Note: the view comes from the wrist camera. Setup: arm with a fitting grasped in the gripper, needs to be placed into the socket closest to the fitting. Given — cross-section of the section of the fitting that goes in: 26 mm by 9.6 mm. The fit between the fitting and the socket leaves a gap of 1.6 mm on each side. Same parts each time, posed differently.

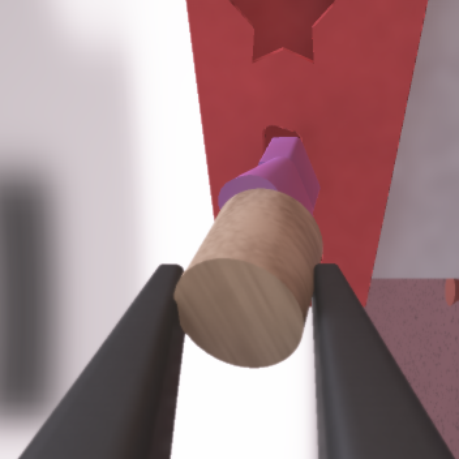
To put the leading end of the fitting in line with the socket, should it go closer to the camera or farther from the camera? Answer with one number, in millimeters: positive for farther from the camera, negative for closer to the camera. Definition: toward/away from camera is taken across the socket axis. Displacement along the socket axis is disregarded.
7.7
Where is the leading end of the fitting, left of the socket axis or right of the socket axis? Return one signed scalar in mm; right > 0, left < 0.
5.9
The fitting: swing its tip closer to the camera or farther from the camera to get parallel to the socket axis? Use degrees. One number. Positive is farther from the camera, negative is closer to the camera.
-14
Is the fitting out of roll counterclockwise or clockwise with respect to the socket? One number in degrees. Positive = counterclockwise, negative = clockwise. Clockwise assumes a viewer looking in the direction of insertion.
25
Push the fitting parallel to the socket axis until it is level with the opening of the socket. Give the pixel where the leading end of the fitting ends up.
[297, 143]
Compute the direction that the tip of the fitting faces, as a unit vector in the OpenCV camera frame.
[0.19, -0.61, 0.77]

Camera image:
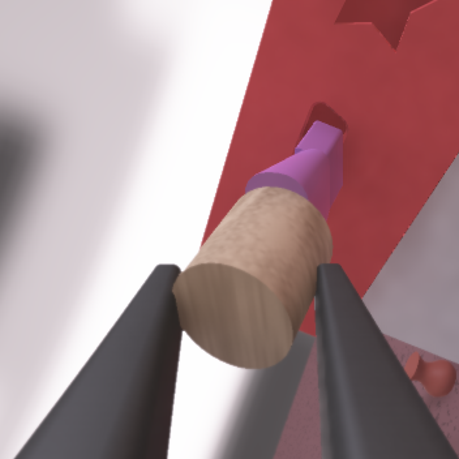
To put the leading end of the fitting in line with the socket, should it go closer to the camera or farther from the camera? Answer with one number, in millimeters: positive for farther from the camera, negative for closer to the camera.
-0.8
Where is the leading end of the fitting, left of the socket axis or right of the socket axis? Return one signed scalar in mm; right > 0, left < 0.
5.2
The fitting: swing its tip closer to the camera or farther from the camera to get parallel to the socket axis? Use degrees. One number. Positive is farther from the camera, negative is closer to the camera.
-1
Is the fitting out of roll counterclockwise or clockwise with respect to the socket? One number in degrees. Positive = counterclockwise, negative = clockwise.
24
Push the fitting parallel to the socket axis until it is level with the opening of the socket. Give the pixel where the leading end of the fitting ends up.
[331, 154]
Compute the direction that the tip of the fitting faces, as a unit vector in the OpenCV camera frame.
[0.33, -0.64, 0.70]

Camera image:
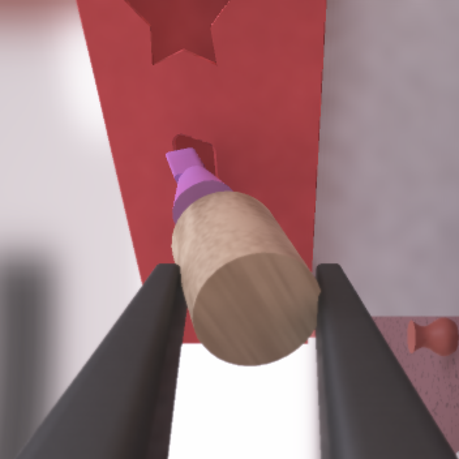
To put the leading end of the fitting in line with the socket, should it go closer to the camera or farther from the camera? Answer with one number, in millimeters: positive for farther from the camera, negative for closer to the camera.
0.9
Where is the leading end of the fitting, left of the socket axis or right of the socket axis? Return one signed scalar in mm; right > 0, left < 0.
-0.5
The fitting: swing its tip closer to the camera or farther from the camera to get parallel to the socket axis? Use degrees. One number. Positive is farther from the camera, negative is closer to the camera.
-13
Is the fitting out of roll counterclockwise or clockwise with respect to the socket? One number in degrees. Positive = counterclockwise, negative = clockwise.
24
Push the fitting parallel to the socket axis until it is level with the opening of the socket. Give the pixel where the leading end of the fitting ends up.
[196, 172]
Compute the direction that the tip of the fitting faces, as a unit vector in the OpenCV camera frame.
[-0.29, -0.56, 0.78]

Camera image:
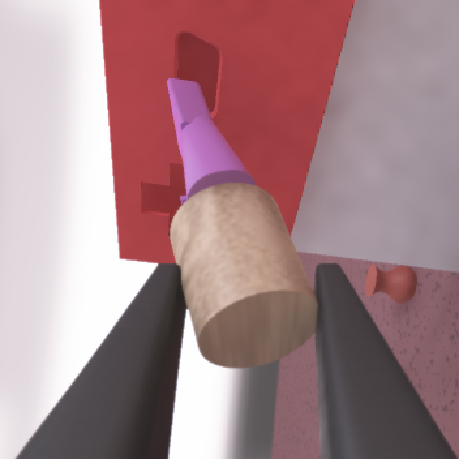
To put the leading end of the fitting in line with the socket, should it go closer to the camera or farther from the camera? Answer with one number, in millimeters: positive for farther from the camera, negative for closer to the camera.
-6.0
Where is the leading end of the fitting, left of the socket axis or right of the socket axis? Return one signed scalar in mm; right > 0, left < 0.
-1.2
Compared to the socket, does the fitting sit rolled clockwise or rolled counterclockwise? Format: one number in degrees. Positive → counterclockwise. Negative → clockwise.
10
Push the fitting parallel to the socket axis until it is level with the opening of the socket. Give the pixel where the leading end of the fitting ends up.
[190, 97]
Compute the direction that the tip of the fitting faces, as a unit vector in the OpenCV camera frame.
[-0.29, -0.80, 0.53]
